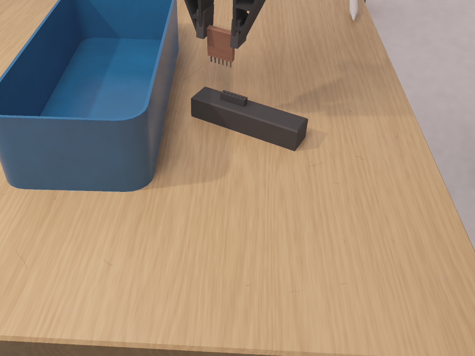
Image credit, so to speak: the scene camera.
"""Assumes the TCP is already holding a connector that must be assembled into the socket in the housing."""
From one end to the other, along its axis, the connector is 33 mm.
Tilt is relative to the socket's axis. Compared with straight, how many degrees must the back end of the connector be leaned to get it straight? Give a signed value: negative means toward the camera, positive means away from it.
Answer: +10°

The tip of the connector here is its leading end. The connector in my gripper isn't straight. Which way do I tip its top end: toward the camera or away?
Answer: Away from the camera.

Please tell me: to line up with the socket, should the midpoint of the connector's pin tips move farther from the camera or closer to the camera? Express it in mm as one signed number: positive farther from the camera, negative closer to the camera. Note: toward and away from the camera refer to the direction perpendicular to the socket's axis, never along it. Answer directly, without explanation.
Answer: 2

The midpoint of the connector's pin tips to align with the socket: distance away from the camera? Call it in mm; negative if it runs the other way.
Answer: 2

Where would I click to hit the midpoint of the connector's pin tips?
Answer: (221, 64)

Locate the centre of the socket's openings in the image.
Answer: (233, 95)

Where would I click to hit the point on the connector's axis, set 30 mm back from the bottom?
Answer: (220, 32)

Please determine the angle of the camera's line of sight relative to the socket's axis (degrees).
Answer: 59°

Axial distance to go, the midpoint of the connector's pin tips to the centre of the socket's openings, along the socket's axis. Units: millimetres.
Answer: 30 mm

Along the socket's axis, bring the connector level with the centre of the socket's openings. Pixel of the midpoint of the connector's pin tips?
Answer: (220, 95)

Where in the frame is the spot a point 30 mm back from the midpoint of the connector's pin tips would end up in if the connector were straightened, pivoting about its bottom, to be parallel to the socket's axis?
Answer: (221, 29)
